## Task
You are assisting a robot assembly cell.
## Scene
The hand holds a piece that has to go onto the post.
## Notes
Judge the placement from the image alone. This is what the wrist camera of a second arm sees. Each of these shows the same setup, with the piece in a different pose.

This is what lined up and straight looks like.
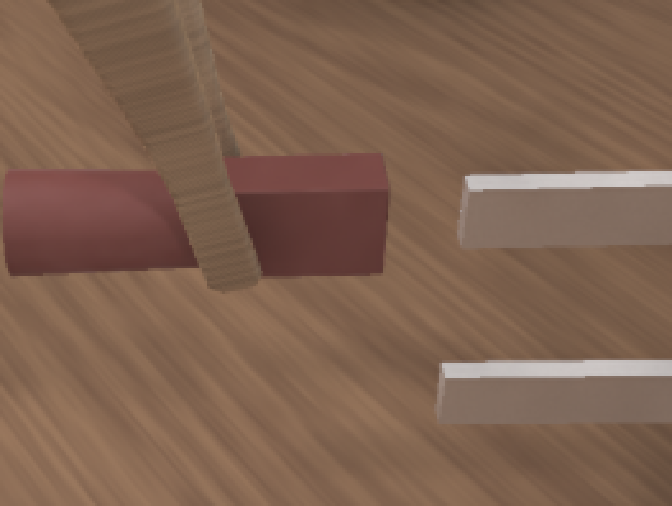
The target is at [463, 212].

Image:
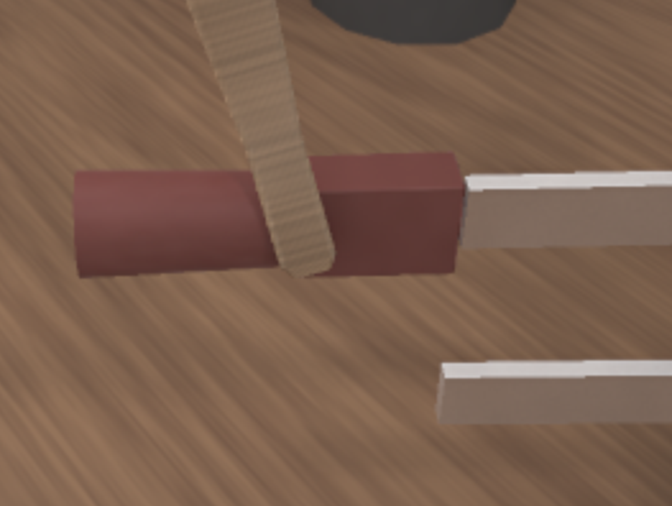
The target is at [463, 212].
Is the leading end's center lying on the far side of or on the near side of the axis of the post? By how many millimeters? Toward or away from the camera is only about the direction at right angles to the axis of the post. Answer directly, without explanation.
0.0 mm

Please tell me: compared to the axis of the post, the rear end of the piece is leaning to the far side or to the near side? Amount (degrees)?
0°

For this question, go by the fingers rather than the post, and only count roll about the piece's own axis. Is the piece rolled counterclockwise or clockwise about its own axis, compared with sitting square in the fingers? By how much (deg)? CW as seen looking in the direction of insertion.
Clockwise, 25°

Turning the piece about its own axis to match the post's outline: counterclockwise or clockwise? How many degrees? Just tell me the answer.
0°

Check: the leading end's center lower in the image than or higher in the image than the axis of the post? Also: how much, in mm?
0.0 mm
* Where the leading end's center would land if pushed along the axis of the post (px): [463, 212]

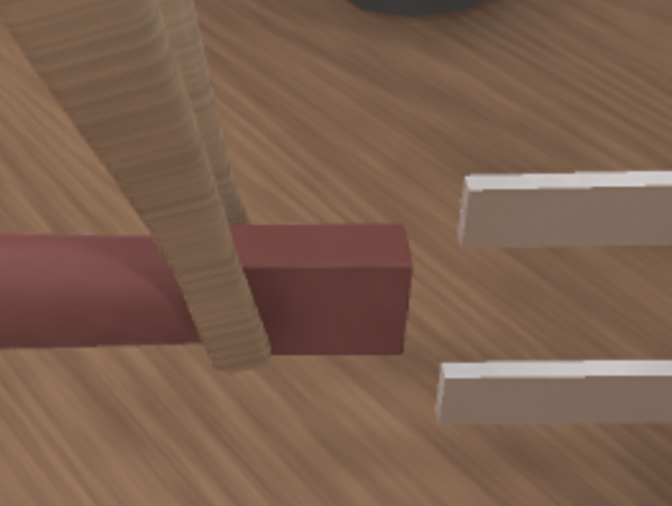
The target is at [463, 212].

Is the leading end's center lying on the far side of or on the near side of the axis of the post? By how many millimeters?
Near side, 13.0 mm

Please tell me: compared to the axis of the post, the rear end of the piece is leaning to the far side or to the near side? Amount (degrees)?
0°

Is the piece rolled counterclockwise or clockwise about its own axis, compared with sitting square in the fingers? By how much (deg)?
0°

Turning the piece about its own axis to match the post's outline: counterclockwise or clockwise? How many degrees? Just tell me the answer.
0°

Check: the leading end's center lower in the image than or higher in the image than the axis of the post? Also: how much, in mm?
Lower, 9.9 mm
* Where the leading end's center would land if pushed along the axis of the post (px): [487, 288]

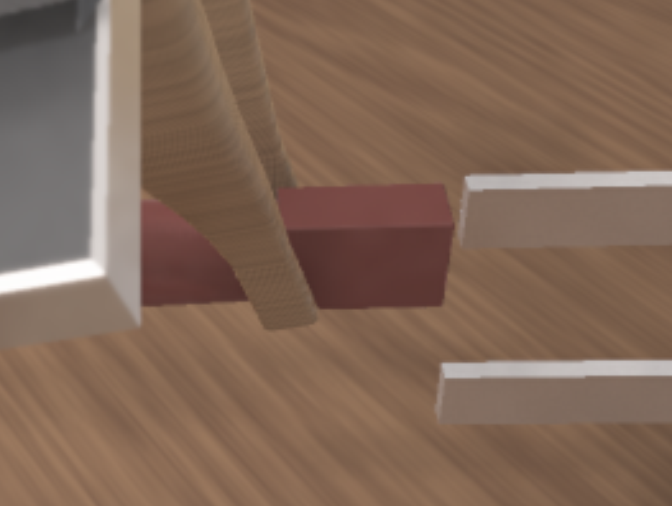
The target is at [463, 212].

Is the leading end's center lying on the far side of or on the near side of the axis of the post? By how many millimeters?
Near side, 5.1 mm

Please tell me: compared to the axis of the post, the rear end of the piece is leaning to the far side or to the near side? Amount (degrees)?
0°

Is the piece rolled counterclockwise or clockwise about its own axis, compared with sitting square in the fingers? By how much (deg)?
Counterclockwise, 13°

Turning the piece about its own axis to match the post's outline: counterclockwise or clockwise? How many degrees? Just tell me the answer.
Counterclockwise, 4°

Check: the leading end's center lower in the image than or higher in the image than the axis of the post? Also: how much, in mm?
Lower, 4.4 mm
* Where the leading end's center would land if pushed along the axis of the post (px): [472, 245]

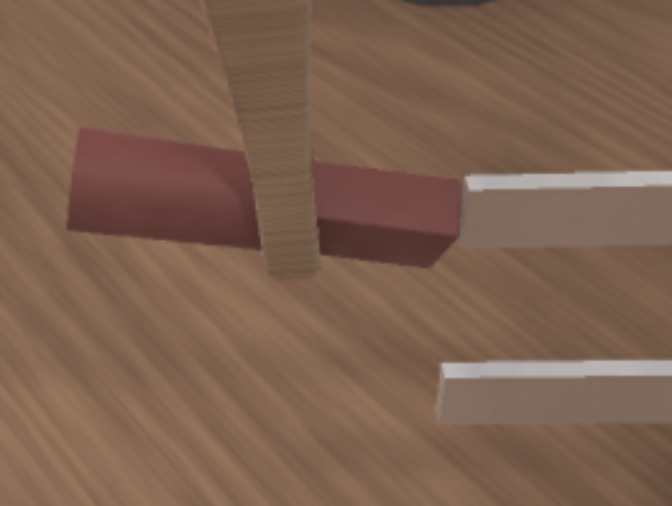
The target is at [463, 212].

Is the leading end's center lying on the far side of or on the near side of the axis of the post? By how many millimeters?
Far side, 1.3 mm

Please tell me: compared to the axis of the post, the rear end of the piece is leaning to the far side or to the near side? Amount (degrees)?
Near side, 3°

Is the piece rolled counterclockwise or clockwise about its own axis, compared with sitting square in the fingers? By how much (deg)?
Clockwise, 32°

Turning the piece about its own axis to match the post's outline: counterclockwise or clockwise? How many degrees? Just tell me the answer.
Counterclockwise, 32°

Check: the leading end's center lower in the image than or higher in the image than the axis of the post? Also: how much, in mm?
Lower, 1.8 mm
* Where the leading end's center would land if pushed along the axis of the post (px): [461, 225]

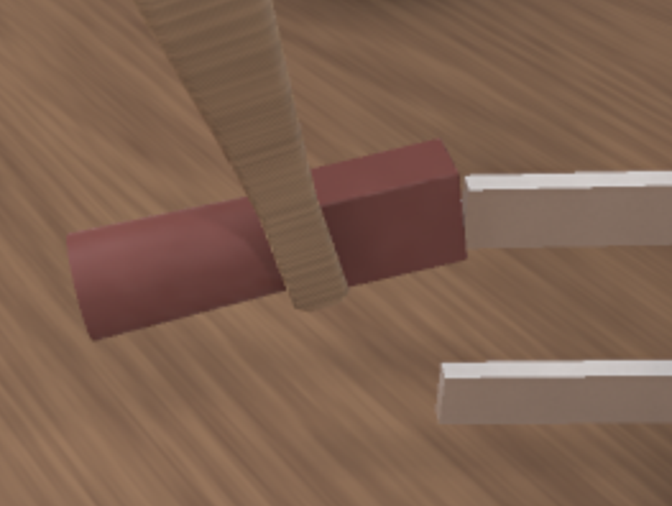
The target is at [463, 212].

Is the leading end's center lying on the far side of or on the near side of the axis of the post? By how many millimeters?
Near side, 4.0 mm

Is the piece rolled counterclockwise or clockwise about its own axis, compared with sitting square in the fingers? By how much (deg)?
0°

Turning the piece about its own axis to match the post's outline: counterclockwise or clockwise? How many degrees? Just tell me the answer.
0°

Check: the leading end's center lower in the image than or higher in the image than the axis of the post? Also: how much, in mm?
Higher, 1.9 mm
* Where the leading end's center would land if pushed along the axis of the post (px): [468, 198]
